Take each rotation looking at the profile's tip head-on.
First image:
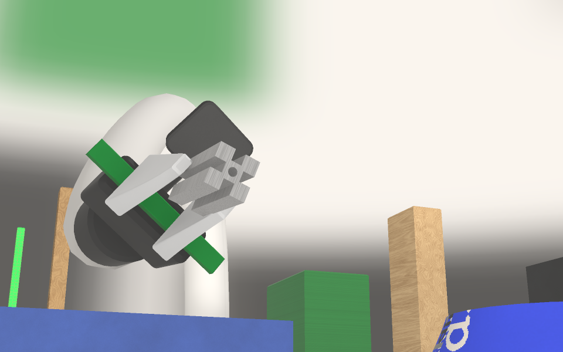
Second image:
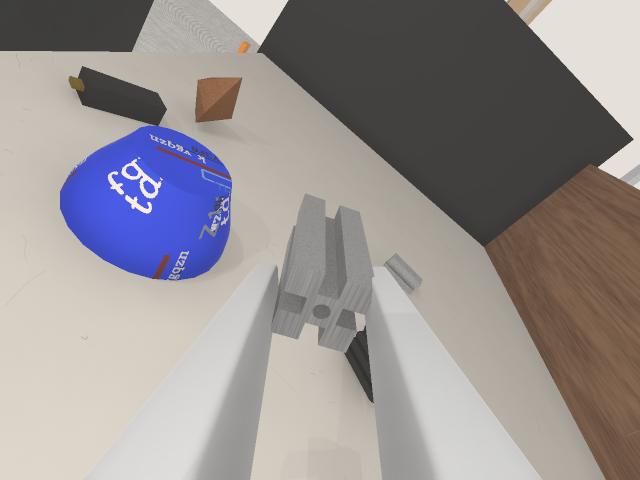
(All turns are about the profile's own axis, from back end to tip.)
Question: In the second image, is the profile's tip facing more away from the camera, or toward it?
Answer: Away
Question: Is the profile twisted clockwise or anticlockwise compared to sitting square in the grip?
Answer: Anticlockwise
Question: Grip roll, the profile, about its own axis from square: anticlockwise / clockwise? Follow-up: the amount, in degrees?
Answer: 18.4 degrees anticlockwise
